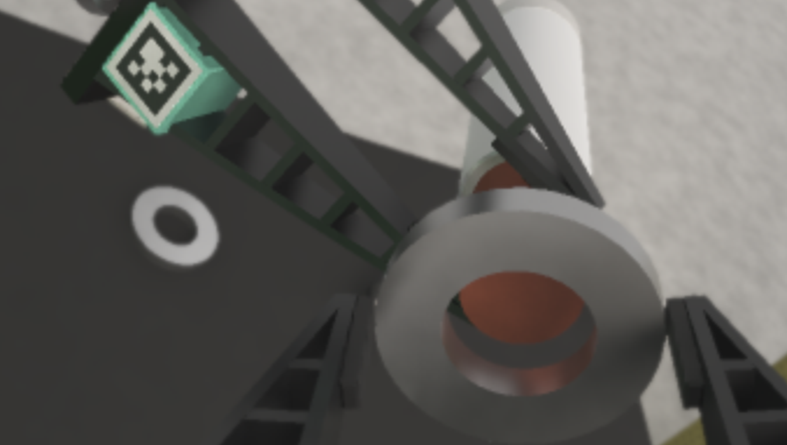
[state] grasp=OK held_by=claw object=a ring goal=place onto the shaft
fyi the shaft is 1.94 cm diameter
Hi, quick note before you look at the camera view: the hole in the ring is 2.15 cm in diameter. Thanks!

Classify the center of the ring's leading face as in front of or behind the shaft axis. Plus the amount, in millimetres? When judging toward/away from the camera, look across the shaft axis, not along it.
in front, 5.7 mm

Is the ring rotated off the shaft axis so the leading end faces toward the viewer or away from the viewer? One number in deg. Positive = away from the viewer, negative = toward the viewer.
0

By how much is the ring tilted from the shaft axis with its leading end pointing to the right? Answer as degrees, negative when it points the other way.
3

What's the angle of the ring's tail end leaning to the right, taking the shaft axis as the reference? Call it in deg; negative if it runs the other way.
-3

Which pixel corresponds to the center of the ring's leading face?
(521, 309)

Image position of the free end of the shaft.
(522, 293)

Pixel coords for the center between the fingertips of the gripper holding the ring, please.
(520, 311)

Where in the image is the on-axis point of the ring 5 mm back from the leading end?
(519, 329)

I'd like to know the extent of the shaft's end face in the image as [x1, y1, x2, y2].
[459, 240, 584, 343]

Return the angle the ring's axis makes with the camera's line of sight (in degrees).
34°

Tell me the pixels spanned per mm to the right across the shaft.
6.5

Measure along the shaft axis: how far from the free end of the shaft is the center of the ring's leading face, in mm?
12.8 mm

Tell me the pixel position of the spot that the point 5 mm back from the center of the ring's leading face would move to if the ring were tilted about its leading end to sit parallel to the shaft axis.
(521, 329)

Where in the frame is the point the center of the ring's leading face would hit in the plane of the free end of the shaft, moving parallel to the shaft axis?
(523, 263)
